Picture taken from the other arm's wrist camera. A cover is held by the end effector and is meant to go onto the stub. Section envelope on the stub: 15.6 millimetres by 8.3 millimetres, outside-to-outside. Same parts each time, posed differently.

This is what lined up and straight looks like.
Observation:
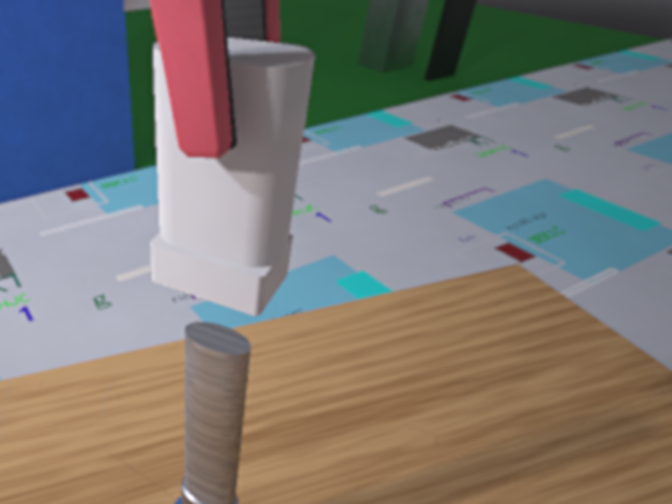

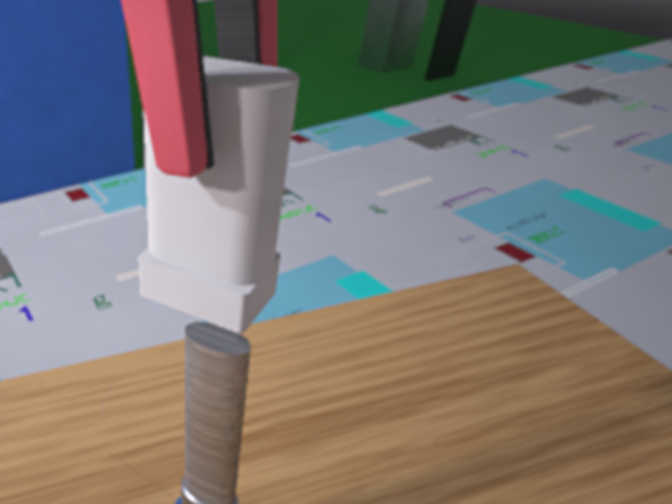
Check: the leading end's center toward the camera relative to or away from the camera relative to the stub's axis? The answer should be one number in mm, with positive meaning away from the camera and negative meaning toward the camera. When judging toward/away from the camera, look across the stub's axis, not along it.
-1.7

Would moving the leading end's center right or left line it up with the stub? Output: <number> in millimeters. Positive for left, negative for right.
-2.3

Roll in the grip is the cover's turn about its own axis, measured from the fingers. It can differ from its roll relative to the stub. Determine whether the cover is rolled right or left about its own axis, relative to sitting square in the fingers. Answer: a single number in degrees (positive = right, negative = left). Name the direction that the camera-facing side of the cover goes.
7

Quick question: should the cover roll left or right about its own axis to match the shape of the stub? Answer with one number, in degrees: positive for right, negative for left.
2

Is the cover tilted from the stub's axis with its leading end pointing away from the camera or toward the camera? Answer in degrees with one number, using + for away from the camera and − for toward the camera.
-1

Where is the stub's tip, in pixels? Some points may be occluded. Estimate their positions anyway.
[217, 337]

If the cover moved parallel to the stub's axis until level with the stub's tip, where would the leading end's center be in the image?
[206, 342]

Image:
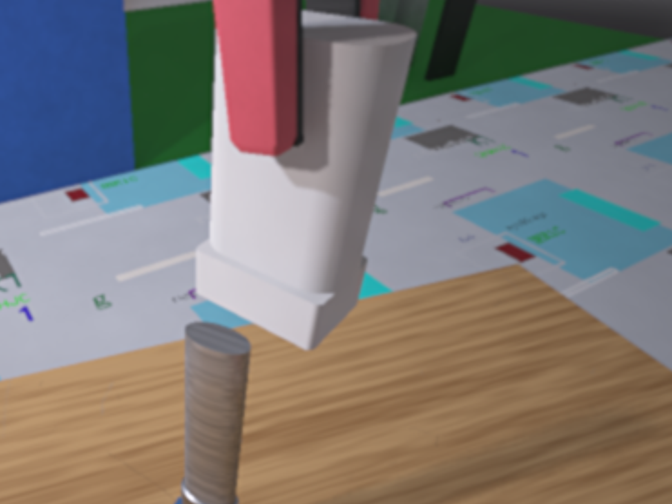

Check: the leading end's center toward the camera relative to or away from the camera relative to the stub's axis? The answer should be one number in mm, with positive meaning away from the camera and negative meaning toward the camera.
-13.2

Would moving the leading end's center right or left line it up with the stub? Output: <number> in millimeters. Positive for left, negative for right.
10.2

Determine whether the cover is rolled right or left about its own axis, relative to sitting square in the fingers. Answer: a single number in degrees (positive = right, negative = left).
0

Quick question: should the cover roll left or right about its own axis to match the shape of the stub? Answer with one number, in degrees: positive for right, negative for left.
12

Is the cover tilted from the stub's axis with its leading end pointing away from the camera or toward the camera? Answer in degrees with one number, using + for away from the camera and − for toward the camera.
0

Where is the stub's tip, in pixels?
[217, 337]

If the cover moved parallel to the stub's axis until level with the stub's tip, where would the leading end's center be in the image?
[263, 387]

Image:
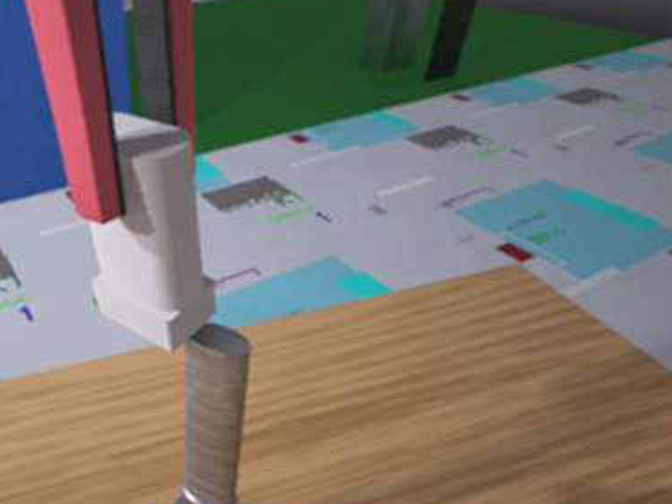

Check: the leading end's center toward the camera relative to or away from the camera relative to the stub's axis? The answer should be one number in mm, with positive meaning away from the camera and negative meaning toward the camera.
7.2

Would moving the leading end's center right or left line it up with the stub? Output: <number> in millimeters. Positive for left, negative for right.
-13.4

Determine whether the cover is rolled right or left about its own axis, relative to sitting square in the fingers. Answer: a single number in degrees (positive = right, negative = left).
-1

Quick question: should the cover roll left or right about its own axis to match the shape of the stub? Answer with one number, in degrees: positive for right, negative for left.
11

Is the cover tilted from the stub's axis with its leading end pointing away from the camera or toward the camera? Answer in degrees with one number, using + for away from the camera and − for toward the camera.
3

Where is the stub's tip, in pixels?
[217, 337]

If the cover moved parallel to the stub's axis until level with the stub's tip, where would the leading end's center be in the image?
[157, 315]

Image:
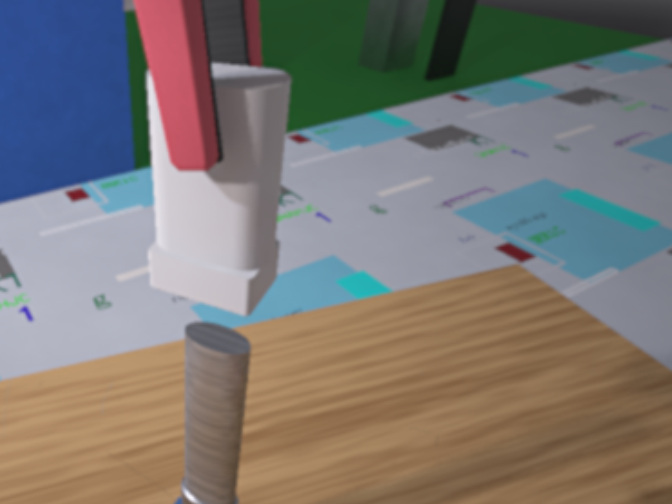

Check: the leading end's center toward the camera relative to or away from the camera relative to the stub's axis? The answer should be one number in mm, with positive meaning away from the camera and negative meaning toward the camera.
5.9

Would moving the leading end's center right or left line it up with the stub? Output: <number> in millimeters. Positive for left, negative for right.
-1.3

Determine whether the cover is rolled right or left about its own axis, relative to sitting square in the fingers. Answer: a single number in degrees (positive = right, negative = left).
0

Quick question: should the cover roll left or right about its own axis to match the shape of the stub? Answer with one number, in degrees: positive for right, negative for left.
0

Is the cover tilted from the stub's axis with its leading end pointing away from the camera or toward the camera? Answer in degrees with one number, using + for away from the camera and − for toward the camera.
-1

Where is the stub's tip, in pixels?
[217, 337]

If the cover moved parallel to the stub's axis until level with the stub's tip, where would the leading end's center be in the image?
[212, 319]

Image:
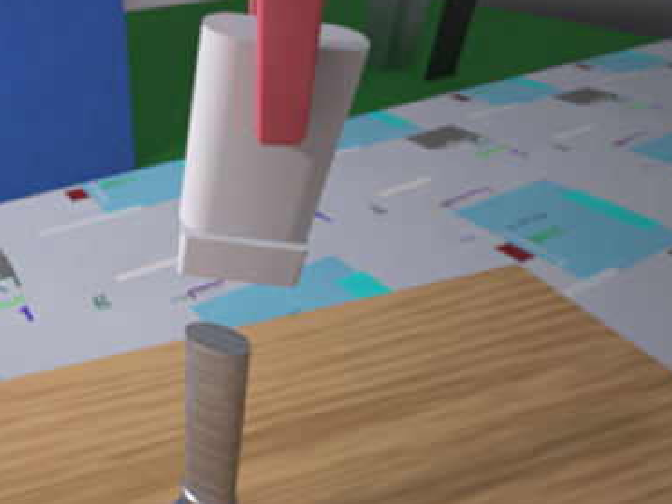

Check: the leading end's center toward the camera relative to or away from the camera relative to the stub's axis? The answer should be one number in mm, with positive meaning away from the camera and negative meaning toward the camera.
3.7

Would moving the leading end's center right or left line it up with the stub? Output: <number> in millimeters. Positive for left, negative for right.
3.0

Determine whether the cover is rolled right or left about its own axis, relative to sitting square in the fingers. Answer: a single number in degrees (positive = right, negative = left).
0

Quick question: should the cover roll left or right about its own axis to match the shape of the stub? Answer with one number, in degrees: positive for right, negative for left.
-26

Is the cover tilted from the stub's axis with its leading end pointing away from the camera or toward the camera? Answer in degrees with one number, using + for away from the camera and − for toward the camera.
3

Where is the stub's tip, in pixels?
[217, 337]

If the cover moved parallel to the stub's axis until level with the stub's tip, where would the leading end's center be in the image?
[231, 327]

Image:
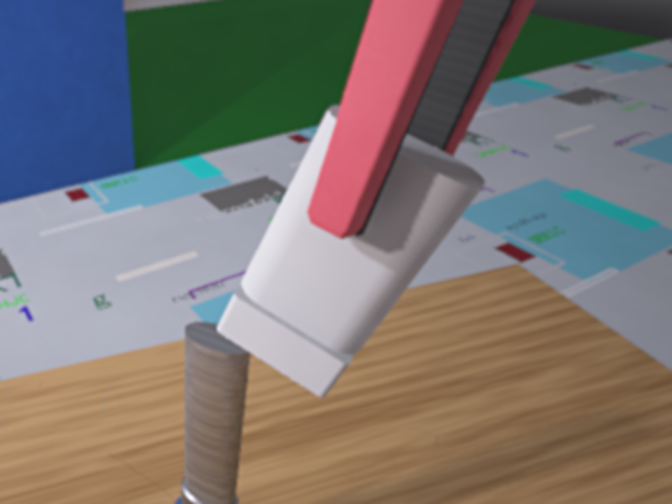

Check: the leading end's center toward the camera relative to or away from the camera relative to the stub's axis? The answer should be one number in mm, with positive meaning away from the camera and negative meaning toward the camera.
-8.0

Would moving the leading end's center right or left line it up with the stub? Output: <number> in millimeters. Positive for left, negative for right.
13.1

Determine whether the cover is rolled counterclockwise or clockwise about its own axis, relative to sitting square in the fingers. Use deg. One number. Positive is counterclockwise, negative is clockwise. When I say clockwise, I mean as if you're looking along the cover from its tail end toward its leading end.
19

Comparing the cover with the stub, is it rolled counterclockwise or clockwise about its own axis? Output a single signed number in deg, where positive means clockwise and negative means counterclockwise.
0

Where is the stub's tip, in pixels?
[217, 337]

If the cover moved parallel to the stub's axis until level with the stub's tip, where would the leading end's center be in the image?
[277, 370]

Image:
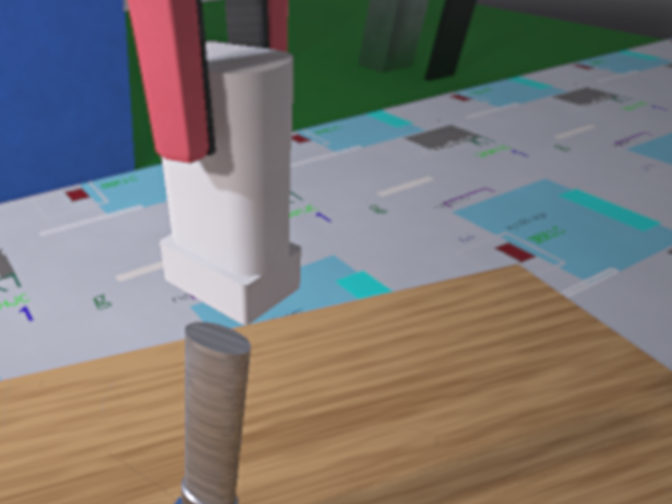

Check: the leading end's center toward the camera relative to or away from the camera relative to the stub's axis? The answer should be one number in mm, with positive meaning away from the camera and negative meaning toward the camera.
-0.6

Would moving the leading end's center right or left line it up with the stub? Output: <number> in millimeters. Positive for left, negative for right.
2.1

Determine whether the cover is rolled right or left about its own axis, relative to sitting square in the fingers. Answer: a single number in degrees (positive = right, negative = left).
-6

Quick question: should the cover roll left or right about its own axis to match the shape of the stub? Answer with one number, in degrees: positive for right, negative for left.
19

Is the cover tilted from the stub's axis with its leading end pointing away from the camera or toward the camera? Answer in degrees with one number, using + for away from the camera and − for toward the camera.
-1

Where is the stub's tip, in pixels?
[217, 337]

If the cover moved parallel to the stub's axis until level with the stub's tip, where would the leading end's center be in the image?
[226, 339]
